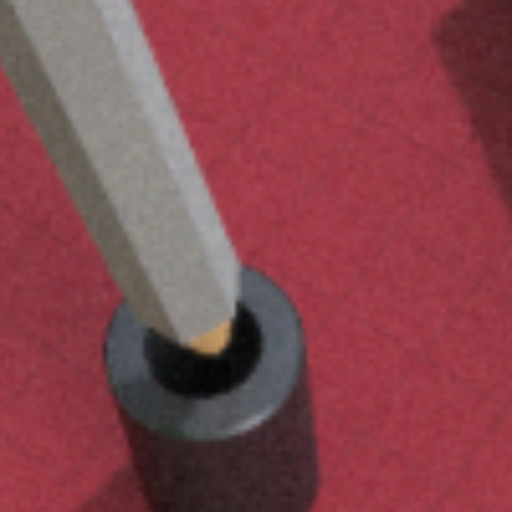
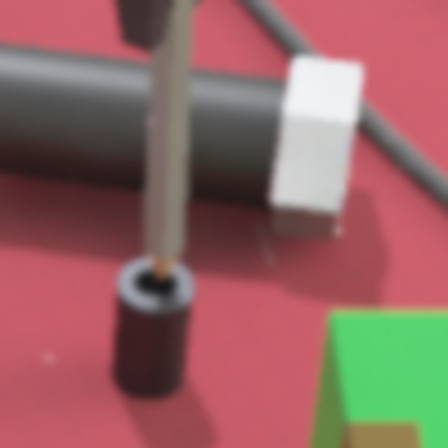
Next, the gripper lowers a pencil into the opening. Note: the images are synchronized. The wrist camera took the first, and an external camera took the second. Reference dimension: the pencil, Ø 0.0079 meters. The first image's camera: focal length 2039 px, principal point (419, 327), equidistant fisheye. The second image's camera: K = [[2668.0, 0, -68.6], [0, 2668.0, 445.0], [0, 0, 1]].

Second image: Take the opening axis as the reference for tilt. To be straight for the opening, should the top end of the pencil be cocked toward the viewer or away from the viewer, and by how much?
Away from the viewer, 7°
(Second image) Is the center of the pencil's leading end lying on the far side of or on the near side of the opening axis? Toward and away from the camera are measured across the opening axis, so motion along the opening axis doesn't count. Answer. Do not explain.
far side
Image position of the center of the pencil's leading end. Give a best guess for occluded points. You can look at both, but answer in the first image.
(217, 353)
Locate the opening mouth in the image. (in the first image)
(203, 344)
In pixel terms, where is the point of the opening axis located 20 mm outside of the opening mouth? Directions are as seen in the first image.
(173, 202)
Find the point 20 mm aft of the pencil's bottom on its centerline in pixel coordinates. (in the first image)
(153, 219)
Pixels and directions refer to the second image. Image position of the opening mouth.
(155, 283)
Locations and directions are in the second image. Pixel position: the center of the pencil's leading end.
(162, 280)
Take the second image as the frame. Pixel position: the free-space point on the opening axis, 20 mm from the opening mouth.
(162, 201)
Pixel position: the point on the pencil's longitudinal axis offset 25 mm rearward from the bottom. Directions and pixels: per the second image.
(165, 188)
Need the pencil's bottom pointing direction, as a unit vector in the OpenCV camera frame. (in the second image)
[0.04, 0.61, 0.79]
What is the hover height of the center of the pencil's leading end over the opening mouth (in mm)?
0
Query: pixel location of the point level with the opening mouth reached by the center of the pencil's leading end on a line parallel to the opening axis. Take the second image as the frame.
(162, 281)
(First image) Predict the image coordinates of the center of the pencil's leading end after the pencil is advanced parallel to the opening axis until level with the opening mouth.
(217, 354)
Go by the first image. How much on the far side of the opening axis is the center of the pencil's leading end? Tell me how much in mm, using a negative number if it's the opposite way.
-1
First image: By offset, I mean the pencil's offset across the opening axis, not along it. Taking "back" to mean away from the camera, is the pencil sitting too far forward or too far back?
too far forward
